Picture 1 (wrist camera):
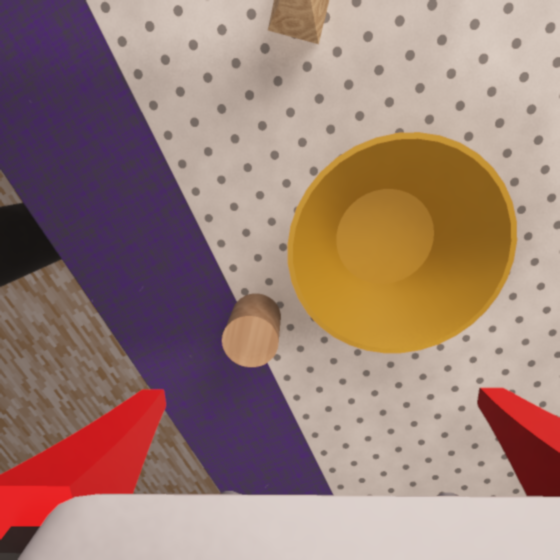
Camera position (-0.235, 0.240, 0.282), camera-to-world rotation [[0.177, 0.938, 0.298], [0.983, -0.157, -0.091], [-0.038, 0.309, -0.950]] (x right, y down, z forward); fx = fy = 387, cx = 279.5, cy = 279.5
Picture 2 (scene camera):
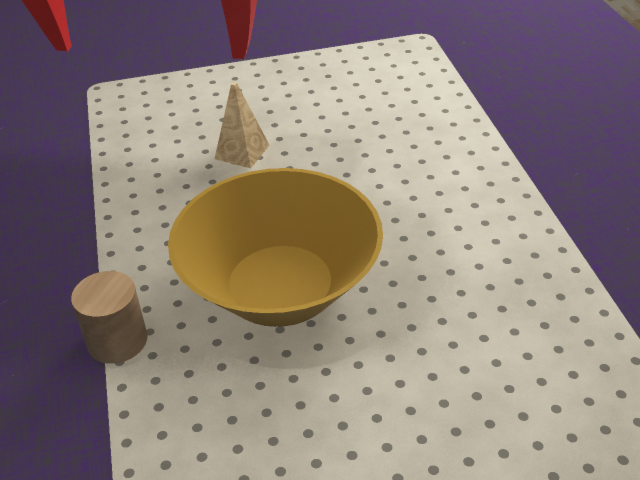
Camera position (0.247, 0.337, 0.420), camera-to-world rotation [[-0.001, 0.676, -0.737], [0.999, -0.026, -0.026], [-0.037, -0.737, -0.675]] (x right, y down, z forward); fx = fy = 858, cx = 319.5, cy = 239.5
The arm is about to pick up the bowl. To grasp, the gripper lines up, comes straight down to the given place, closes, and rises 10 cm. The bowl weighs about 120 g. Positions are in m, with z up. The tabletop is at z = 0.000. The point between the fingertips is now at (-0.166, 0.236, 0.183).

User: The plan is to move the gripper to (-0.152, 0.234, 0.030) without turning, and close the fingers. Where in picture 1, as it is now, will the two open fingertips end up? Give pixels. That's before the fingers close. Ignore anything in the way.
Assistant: (239, 281) and (375, 279)

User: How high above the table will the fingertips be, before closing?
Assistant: 0.030 m

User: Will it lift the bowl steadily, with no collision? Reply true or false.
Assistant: false

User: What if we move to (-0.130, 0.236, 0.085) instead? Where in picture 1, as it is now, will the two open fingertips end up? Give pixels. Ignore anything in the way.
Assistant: (236, 348) and (401, 346)

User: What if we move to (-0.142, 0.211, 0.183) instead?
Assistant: (112, 469) and (399, 470)

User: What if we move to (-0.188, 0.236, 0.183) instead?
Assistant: (145, 333) and (476, 329)

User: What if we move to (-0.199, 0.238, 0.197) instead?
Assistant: (122, 318) and (514, 312)

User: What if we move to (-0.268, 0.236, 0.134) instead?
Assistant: (132, 62) and (404, 50)

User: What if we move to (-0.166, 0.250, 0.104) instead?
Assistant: (243, 298) and (435, 294)

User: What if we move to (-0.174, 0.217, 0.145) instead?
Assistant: (144, 330) and (381, 327)

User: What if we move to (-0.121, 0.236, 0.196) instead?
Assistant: (190, 547) and (501, 551)
